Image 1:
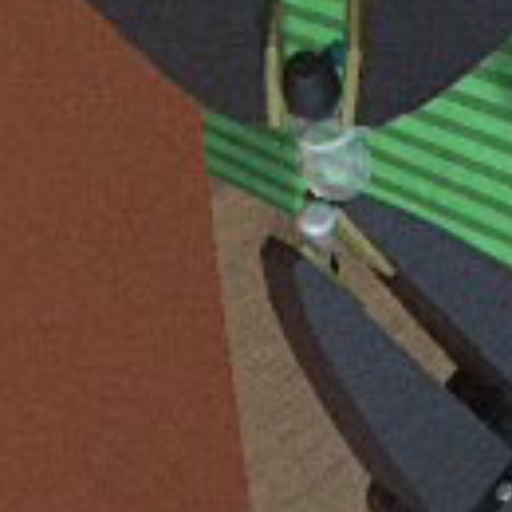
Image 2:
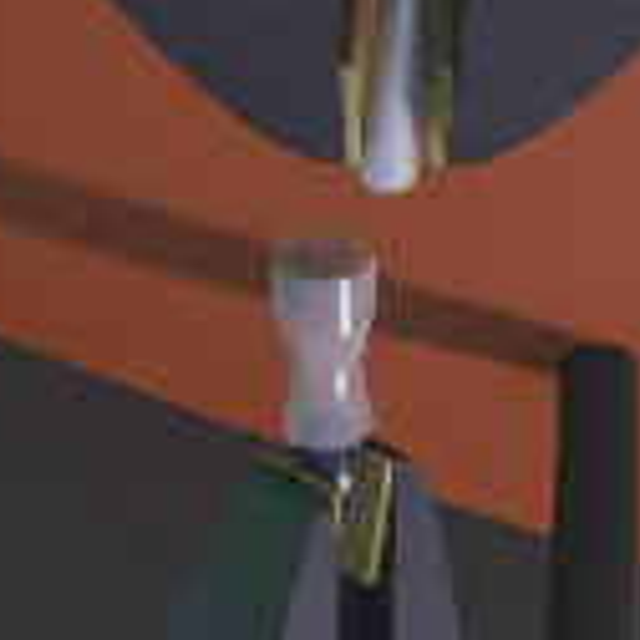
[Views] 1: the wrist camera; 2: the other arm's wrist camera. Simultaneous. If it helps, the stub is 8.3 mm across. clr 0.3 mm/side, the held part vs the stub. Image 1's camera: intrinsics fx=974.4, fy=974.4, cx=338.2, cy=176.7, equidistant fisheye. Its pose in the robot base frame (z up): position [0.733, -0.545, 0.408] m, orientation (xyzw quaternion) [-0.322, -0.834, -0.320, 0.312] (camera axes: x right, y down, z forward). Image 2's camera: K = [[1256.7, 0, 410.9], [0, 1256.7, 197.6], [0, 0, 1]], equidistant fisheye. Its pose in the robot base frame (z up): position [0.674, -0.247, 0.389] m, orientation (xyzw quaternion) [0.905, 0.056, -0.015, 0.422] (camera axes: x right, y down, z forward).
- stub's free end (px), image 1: x=316, y=215
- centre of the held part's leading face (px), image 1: x=337, y=168
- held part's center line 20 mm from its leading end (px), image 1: x=325, y=132
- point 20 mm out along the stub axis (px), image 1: x=317, y=182
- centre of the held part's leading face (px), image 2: x=322, y=252
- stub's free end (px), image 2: x=385, y=186
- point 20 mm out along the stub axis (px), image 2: x=371, y=312
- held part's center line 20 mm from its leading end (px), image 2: x=326, y=365
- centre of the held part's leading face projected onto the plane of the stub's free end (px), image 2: x=329, y=178
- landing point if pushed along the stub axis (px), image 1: x=335, y=187

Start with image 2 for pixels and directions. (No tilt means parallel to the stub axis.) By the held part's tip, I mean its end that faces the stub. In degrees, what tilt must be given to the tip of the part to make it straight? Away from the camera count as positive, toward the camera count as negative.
+6°

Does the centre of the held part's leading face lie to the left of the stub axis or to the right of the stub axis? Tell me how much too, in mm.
7.9 mm left

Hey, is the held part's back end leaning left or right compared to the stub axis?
right

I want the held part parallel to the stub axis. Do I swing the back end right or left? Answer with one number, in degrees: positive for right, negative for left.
-6

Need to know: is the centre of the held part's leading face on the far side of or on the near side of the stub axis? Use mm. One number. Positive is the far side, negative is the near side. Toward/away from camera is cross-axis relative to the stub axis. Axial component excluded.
0.7
